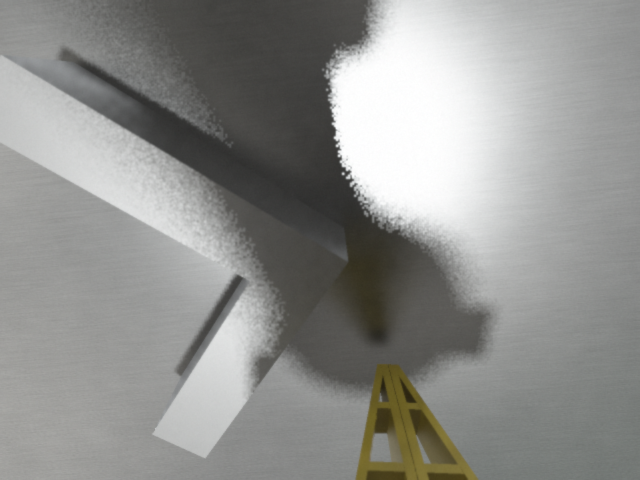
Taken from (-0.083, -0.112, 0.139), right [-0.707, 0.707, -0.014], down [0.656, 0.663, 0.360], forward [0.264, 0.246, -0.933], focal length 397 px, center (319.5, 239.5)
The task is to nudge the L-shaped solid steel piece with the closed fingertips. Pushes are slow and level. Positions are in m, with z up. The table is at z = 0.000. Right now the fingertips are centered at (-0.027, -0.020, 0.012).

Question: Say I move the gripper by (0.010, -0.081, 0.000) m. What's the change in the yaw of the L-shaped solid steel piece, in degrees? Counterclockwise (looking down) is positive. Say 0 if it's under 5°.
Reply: 0

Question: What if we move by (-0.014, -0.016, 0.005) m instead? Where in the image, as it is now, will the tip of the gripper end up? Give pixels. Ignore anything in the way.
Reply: (389, 334)

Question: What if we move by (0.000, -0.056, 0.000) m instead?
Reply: (283, 281)

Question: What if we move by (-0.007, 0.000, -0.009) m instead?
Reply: (396, 347)
